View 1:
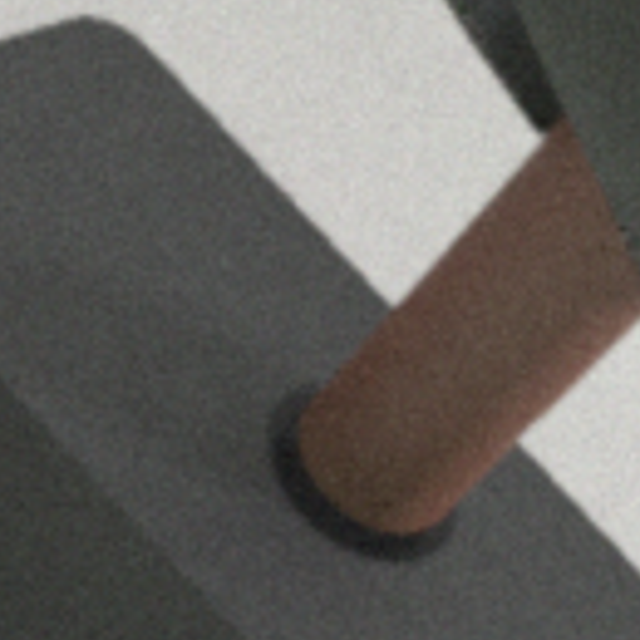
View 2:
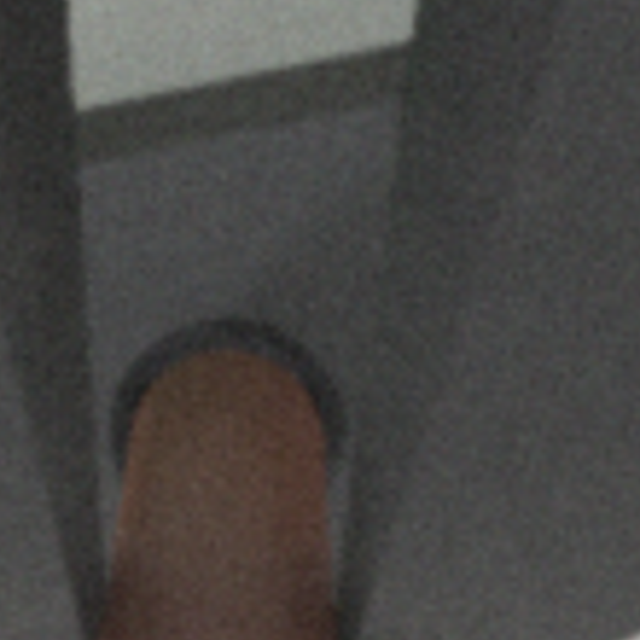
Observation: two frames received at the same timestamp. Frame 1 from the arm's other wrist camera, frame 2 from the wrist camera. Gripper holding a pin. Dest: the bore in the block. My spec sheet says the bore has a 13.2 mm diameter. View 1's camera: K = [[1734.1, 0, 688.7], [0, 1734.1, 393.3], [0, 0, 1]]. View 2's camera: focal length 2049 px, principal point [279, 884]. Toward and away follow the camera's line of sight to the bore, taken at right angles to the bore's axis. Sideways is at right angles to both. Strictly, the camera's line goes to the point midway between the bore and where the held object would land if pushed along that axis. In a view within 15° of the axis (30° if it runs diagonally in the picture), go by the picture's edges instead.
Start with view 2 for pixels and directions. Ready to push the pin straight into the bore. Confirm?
Yes. It's lined up and straight, so guide it straight in.
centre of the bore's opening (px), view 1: [365, 470]
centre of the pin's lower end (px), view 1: [376, 459]
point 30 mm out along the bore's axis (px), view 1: [606, 215]
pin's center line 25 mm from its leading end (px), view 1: [575, 250]
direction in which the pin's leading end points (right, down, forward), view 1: [-0.61, 0.56, 0.56]
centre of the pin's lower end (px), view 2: [227, 443]
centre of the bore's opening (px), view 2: [228, 436]
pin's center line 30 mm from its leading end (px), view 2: [219, 622]
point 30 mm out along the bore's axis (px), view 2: [222, 612]
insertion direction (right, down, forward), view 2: [-0.01, -0.51, 0.86]
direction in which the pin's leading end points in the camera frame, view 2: [-0.01, -0.50, 0.86]
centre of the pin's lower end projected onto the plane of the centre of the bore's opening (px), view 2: [227, 436]
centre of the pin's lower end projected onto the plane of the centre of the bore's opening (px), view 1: [366, 470]
